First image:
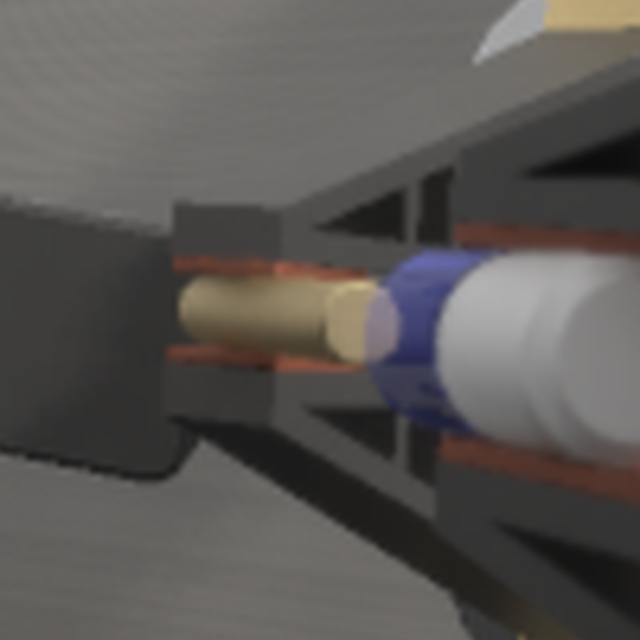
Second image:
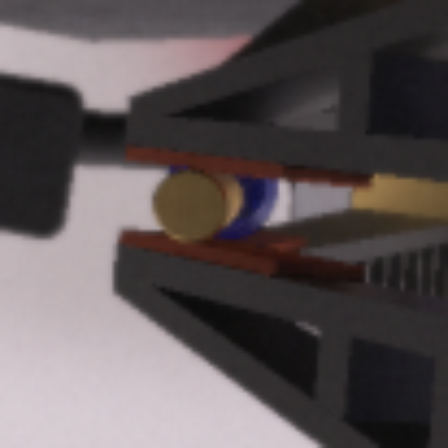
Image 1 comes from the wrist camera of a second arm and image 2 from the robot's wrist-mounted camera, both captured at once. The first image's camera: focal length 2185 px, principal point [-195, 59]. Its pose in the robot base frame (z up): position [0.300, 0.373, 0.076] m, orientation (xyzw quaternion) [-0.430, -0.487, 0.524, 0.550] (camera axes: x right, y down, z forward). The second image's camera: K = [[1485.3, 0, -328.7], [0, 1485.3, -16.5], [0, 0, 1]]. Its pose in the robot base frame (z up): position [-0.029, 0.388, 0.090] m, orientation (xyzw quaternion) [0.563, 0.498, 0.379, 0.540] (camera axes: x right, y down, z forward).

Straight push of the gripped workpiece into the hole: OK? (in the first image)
Yes. It's lined up and straight, so guide it straight in.
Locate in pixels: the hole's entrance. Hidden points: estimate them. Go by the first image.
[448, 340]
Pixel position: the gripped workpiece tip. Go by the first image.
[361, 324]
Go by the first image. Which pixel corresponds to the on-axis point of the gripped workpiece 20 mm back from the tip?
[265, 315]
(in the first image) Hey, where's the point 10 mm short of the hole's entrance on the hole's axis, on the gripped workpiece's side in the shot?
[387, 334]
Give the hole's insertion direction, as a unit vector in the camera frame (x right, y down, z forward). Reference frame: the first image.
[0.14, -0.08, -0.99]
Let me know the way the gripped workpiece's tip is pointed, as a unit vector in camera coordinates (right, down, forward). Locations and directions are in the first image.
[0.14, -0.08, -0.99]
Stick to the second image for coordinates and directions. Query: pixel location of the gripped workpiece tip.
[210, 195]
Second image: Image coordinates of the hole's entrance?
[221, 188]
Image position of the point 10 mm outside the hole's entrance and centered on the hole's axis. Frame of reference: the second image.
[216, 190]
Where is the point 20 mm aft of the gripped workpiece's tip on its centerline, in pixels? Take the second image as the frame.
[199, 201]
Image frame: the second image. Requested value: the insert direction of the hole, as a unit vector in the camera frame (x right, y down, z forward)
[0.39, 0.10, 0.92]
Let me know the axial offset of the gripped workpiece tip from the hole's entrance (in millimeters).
13.9 mm
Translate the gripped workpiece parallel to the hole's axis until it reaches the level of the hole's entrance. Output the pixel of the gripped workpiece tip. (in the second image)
[217, 191]
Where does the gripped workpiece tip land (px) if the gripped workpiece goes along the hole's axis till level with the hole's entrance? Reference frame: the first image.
[443, 332]
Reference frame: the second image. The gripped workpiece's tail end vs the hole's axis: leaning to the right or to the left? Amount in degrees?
0°
